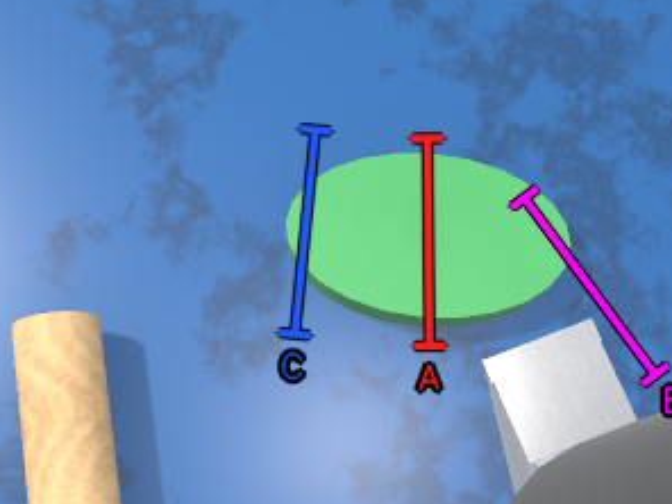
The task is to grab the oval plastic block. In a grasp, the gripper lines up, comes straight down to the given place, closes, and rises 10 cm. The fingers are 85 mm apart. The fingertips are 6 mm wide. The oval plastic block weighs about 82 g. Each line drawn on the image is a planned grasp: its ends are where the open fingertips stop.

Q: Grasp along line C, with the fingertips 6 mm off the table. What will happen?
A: It slips out as the fingers close.
